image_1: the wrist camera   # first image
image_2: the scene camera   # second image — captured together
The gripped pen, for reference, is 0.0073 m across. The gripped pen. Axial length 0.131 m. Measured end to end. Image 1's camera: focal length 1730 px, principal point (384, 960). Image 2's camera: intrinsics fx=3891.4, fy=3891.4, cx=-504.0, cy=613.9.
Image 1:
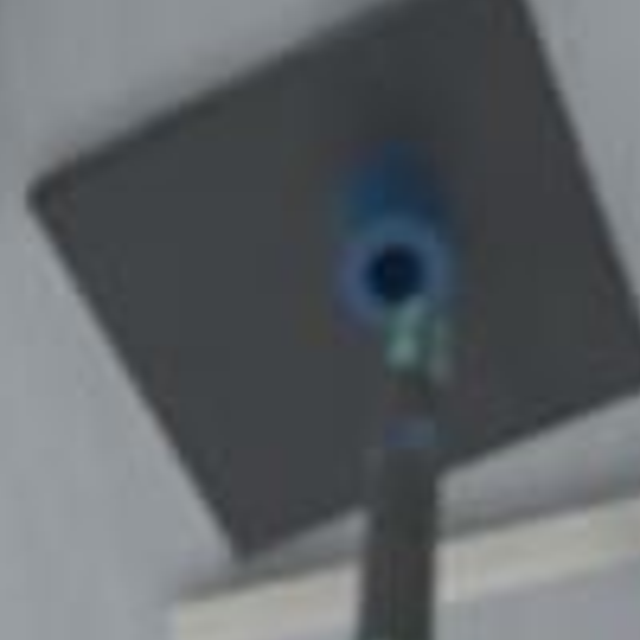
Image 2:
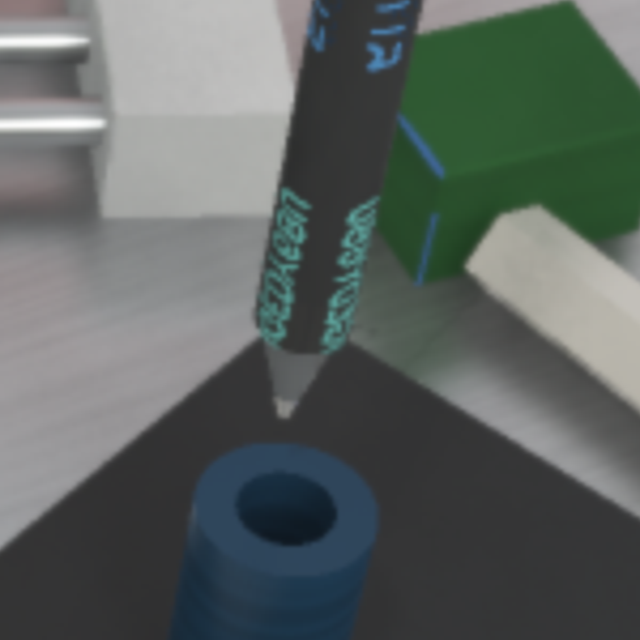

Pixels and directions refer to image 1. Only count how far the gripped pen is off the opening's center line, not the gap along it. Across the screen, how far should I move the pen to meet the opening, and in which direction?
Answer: 2.6 mm to the left

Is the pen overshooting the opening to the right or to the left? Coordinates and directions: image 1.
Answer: right

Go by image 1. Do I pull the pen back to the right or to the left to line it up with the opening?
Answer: left

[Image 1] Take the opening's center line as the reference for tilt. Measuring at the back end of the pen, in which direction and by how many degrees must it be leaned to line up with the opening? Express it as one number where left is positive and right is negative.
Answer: -3°

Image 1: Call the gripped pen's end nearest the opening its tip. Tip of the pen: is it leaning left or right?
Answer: Right.

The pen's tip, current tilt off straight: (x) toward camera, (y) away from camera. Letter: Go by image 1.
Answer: y

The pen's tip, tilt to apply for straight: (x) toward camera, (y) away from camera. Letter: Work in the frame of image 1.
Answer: x
